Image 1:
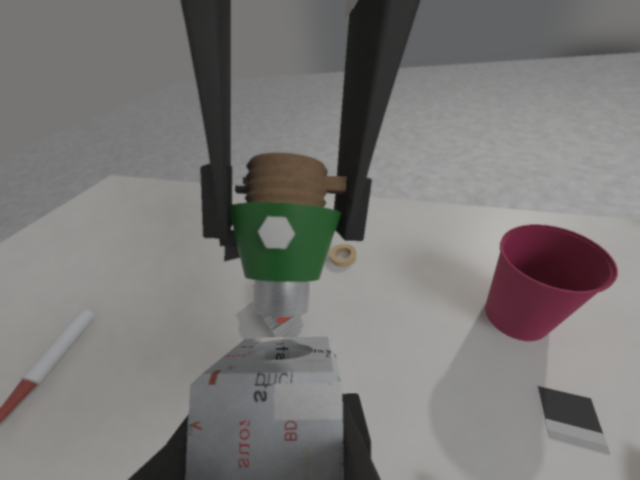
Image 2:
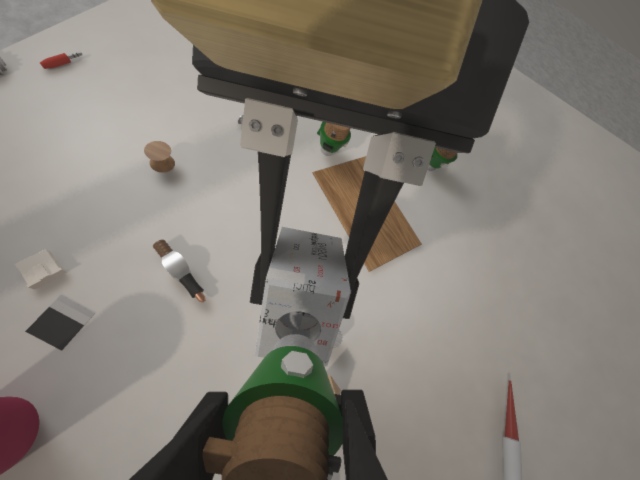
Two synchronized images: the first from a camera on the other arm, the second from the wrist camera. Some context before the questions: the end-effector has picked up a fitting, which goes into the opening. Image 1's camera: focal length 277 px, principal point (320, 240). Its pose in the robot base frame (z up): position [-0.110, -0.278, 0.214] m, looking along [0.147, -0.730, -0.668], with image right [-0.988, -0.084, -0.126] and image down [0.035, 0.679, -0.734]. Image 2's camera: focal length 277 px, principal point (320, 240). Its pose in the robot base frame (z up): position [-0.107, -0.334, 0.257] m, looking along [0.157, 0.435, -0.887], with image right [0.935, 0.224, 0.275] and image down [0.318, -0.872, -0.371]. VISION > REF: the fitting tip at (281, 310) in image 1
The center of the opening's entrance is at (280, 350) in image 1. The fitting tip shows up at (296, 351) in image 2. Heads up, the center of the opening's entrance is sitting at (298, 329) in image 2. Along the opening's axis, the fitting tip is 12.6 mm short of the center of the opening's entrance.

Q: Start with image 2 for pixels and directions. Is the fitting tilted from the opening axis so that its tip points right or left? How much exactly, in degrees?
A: 2.6° right

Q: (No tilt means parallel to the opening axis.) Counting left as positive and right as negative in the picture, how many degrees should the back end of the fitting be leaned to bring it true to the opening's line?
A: -2.6°

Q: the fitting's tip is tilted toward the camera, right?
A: no

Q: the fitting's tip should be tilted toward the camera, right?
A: yes

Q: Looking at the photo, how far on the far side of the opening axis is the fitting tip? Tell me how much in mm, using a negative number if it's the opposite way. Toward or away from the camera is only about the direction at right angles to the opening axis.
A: 0
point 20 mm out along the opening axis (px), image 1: (281, 287)
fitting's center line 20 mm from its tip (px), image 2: (289, 393)
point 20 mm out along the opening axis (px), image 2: (294, 367)
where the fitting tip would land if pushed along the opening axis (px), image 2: (298, 329)
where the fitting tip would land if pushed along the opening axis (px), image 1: (281, 350)
